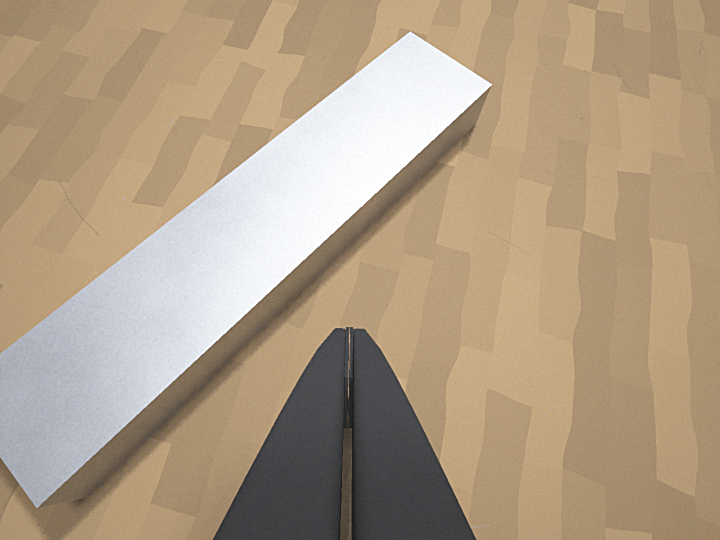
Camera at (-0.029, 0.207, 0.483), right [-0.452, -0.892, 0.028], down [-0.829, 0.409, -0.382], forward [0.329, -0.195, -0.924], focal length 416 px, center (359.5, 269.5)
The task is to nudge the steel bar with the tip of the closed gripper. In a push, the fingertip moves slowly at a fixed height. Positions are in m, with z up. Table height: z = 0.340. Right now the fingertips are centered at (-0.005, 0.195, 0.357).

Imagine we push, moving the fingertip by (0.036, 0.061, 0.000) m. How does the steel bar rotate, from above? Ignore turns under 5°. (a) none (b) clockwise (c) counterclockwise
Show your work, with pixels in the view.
The push goes from (349, 349) to (116, 334).
In the view, it goes mostly left.
The center of mass is at (274, 226). Projected to the push's height, it's at (271, 217).
The push's line passes below the center of mass.
Pushing left, below the center of mass, turns it clockwise.
Answer: b
